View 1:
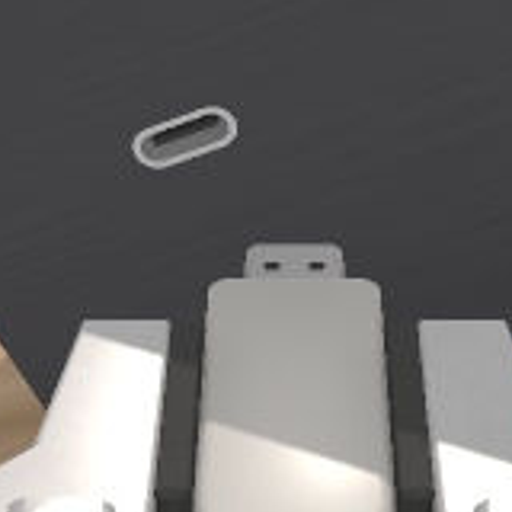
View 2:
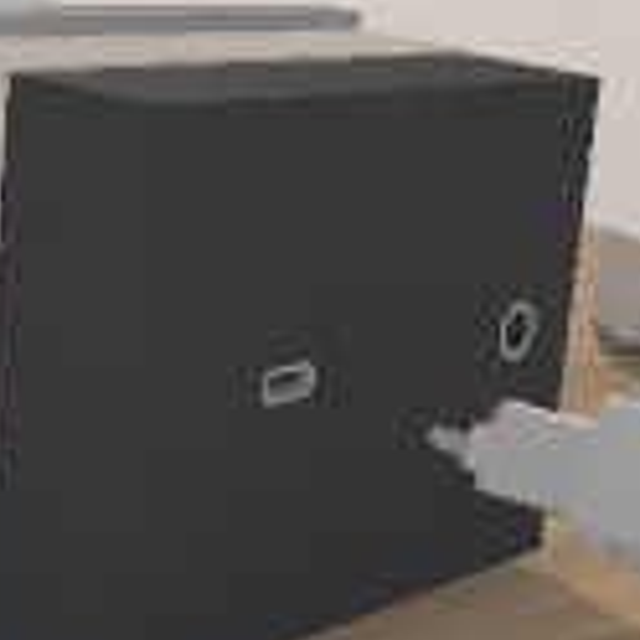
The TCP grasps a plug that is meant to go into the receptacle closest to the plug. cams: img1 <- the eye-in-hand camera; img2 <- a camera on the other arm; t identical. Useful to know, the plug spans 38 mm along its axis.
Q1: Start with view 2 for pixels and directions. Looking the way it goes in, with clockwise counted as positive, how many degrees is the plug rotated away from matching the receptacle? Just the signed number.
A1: +23
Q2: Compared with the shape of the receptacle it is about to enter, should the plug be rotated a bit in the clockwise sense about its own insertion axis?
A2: No
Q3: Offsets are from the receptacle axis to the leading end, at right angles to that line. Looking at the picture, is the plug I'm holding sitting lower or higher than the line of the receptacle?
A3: lower
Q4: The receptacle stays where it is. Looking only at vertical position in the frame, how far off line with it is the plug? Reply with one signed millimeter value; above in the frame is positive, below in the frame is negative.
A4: -1.1 mm
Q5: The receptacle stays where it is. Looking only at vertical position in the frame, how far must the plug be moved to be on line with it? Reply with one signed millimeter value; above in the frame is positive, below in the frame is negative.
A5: +1.1 mm
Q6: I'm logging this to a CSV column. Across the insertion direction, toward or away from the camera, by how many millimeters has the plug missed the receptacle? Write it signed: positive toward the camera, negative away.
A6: -10.4
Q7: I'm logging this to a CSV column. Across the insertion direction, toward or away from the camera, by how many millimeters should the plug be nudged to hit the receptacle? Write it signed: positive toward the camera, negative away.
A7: 10.4
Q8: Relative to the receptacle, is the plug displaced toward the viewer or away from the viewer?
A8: Away from the viewer
